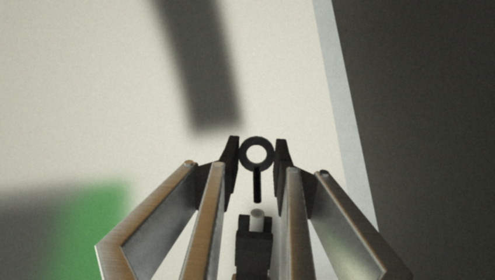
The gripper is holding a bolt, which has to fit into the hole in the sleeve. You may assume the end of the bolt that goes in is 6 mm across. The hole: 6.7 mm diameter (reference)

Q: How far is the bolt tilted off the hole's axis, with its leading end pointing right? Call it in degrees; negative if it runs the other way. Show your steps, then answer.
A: Leading end at (257, 201)
30 mm back along its center line: (256, 161)
If it were straight, that would be at (260, 164)
The difference has a component of 3.9 px left
At about 1.48 px/mm, that's 3.9 / 1.48 = 2.6 mm
Its rear end leans asin(2.6 / 30) = 5° that way, so its leading end points right
Answer: 5
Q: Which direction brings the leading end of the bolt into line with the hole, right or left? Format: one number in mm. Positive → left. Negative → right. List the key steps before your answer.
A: Leading end at (257, 201), hole at (257, 213)
Gap along the axis ≈ 10.2 mm
Pushed straight in, it lands at (256, 213)
Its miss has a component of 0.9 px left
Scale that way ≈ 1.37 px/mm
Offset = 0.9 / 1.37 = 0.7 mm
Answer: -0.7
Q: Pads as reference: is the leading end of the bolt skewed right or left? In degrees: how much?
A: 5 degrees right
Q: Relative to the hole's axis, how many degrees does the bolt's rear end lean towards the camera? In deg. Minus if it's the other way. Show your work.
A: If it were straight, the bolt would be seen about 53° from end-on
It's seen about 63° from end-on
Its rear end leans 63 - 53 = 10° away from the camera, so its leading end points towards the camera
Answer: -10
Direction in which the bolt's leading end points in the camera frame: [0.03, 0.98, 0.21]
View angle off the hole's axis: 50 degrees
